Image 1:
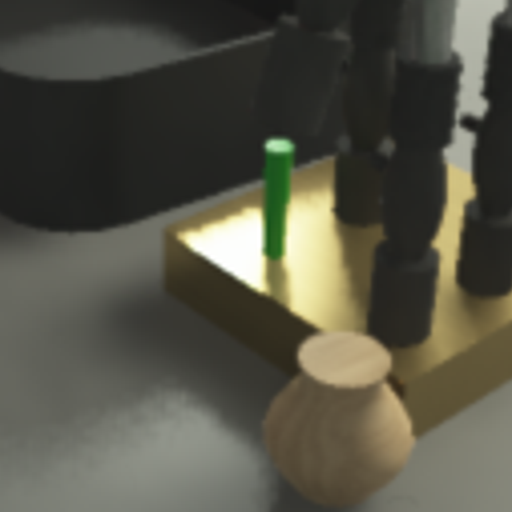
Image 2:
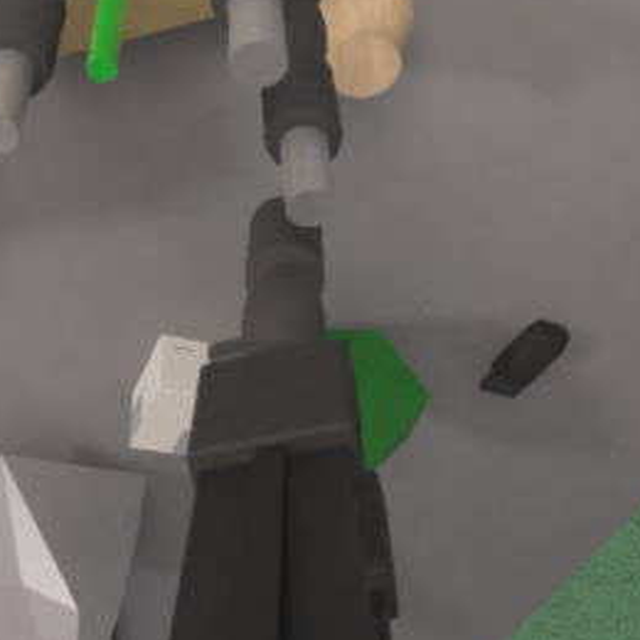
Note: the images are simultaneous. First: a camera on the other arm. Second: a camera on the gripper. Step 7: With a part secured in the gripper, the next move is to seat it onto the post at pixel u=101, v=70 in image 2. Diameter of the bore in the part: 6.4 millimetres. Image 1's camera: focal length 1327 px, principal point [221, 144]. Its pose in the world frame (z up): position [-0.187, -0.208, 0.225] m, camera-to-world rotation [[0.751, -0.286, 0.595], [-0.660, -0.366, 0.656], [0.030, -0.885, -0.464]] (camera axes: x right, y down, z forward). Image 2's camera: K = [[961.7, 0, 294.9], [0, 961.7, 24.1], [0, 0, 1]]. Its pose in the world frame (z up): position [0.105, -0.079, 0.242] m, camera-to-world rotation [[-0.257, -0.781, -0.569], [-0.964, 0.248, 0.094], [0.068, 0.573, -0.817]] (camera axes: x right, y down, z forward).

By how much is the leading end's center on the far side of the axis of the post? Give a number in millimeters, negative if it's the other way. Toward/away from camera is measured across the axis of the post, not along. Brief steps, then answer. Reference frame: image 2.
Image 2: leading end at [285, 228], post at [101, 70]
Image 1: leading end at [282, 122], post at [279, 145]
Let g be the gap along the axis, d the offset away from image 2's camera, and s the offset to the right in image 2
s ≈ 36.7 mm
In image 2 it looks 24.9 mm out along the axis: 0.62 g + 0.78 d - 0.12 s = 24.9
In image 1 it looks 4.4 mm out along the axis: 0.89 g - 0.2 d - 0.42 s = 4.4
Solving: g = 26.1 mm, d = 16.9 mm
So: +16.9
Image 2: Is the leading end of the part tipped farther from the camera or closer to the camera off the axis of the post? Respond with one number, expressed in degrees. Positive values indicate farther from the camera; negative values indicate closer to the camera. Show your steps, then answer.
Leading end at [285, 228]
30 mm back along its center line: [284, 315]
If it were straight, that would be at [296, 362]
The difference has a component of 38.7 px closer to the camera
At about 3.89 px/mm, that's 38.7 / 3.89 = 9.9 mm
Its back end leans asin(9.9 / 30) = 19° that way, so its leading end points farther from the camera
So: +19
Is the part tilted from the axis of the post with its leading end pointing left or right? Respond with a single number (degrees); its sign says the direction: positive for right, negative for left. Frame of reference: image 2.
+5
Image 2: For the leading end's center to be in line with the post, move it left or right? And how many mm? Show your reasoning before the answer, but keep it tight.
Leading end at [285, 228], post at [101, 70]
Gap along the axis ≈ 26.1 mm
Pushed straight on, it lands at [278, 137]
Its miss has a component of 178.4 px right
Scale that way ≈ 4.86 px/mm
Offset = 178.4 / 4.86 = 36.7 mm
So: Left, 36.7 mm
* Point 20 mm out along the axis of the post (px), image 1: [284, 64]
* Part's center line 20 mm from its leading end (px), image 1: [316, 22]
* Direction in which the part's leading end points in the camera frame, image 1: [-0.30, 0.92, 0.25]
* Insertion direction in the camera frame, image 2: [-0.07, -0.57, 0.82]
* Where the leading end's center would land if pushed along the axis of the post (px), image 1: [275, 240]
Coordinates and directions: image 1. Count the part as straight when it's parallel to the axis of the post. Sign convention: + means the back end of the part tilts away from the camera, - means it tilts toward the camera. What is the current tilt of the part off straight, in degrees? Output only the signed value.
+13
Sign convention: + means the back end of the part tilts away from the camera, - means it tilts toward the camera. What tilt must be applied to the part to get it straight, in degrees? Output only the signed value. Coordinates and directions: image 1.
-13
